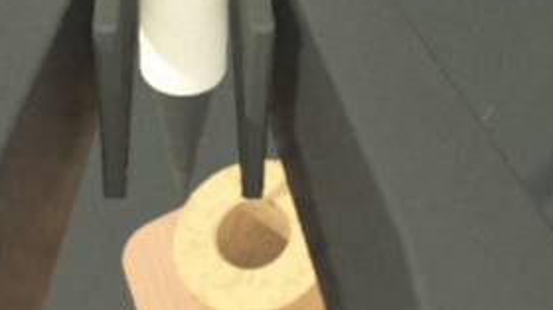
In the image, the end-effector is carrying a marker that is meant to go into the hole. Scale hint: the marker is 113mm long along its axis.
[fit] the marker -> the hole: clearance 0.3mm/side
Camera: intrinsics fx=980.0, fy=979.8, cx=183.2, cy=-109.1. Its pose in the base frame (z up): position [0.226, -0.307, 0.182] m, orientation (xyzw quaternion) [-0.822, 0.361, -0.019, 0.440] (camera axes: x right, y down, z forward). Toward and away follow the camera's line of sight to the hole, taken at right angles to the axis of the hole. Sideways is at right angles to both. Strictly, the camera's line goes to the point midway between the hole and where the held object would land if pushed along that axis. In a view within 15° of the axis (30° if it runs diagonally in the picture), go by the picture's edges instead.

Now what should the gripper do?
Swing the marker's top 18 degrees to the left, pivoting on its bottom. Move the marker 6.9 mm to the right and 3.0 mm nearer to the camera. Then guide it straight in.
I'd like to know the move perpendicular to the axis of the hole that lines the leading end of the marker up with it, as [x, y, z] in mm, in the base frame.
[5.6, -5.0, 0.0]
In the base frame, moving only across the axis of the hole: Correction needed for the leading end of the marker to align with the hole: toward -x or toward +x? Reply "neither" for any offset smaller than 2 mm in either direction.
+x
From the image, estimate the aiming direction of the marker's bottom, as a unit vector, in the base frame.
[-0.30, 0.08, -0.95]
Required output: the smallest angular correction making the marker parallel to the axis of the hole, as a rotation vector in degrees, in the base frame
[-5, -18, 0]
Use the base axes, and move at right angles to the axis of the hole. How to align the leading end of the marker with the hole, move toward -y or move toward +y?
-y
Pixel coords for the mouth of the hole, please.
[252, 231]
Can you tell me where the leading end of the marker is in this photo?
[183, 193]
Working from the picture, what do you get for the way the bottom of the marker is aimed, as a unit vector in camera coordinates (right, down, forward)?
[0.00, 0.85, 0.53]
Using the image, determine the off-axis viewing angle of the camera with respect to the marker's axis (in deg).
41
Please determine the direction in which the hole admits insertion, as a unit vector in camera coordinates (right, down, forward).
[0.29, 0.74, 0.61]
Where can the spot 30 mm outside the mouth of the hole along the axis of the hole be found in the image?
[199, 117]
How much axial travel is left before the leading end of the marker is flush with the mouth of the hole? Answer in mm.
12.5 mm
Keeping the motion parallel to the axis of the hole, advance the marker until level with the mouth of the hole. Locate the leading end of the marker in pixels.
[206, 237]
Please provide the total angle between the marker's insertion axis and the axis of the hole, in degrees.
18
